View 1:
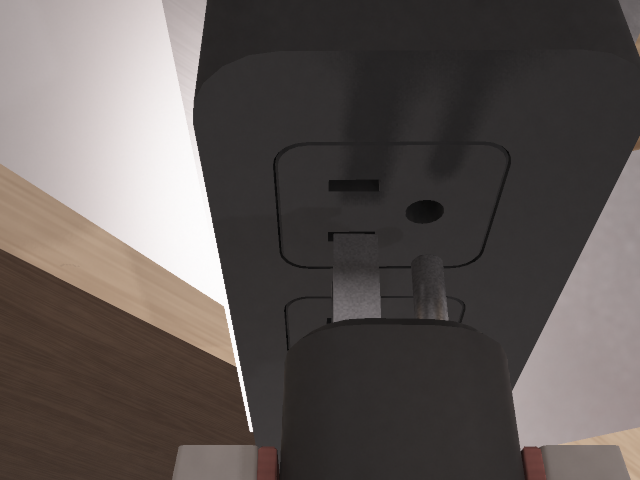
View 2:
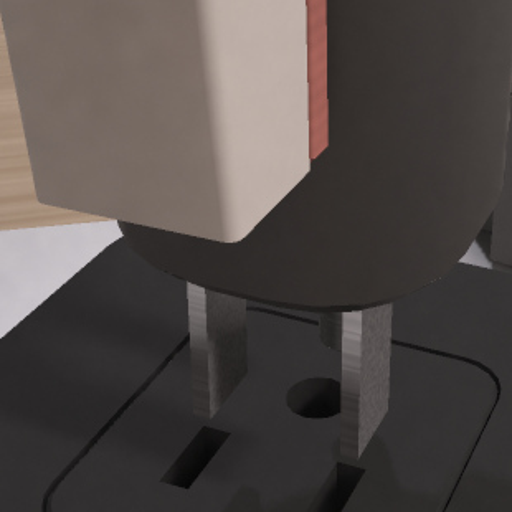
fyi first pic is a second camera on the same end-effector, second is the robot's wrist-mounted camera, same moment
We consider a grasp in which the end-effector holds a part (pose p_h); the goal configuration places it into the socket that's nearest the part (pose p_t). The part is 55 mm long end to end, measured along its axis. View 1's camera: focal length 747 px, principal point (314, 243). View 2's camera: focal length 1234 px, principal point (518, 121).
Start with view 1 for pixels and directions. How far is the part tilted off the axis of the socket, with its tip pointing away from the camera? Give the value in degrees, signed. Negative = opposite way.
0

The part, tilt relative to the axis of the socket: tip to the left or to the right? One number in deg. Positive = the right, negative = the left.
1

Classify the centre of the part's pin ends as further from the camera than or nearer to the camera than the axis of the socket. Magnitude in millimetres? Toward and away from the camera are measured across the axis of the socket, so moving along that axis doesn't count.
Further, 3 mm

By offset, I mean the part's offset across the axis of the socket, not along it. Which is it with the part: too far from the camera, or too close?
Too far from the camera, 3 mm.
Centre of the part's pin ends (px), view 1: (387, 260)
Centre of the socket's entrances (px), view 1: (386, 212)
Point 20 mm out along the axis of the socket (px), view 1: (394, 327)
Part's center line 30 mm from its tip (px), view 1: (396, 455)
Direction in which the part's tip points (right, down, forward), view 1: [0.02, -0.82, 0.58]
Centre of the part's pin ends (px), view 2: (318, 378)
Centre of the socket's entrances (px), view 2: (290, 437)
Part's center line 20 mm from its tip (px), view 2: (320, 173)
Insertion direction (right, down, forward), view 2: [-0.08, 0.90, 0.44]
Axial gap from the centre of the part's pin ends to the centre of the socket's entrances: 7 mm
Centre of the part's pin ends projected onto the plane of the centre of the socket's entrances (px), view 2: (317, 444)
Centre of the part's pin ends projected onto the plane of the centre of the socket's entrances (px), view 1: (384, 222)

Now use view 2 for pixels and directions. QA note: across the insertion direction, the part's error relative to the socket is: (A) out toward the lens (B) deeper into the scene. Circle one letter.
A

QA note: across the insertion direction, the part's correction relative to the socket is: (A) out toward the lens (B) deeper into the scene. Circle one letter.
B

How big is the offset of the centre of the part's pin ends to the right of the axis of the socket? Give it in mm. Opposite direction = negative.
2

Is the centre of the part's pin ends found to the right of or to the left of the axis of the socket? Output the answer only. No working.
Right
